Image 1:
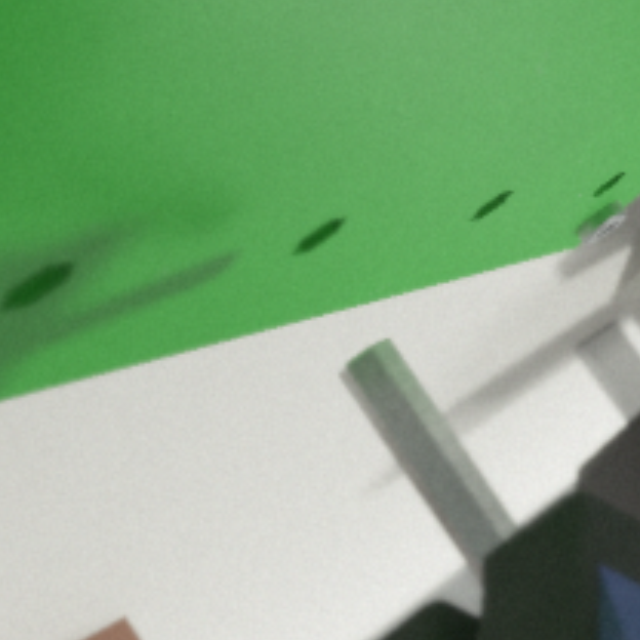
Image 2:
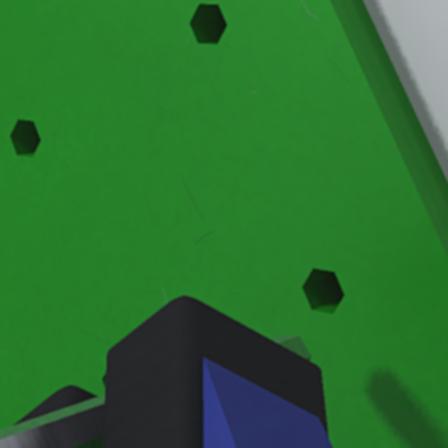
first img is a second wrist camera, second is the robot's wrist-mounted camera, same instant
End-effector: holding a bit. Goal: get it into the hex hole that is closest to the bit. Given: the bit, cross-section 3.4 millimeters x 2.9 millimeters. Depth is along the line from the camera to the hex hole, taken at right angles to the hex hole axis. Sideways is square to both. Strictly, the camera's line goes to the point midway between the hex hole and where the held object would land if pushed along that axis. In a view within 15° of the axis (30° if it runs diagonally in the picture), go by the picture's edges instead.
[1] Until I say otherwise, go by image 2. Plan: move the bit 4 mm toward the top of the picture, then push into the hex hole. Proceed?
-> No. Turn the bit 10 degrees clockwise, as seen from its rear end. Then make that move, and push it straight in.
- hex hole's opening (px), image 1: (319, 236)
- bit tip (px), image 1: (362, 354)
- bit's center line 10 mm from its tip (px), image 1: (471, 514)
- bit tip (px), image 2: (292, 355)
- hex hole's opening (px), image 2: (323, 291)
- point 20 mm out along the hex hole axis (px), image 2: (169, 345)
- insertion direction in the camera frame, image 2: [0.58, -0.01, 0.82]
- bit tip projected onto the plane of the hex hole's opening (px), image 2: (342, 334)
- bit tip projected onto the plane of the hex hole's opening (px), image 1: (284, 243)
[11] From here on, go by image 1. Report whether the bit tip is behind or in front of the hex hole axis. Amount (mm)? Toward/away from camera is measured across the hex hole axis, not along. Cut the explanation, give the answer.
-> in front, 3 mm
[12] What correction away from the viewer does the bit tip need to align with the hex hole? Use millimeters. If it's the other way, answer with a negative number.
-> +3
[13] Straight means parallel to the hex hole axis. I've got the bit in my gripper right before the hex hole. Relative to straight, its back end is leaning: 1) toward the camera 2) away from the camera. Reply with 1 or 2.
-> 2
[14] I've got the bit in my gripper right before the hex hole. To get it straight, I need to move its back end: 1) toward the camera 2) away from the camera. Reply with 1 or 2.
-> 1
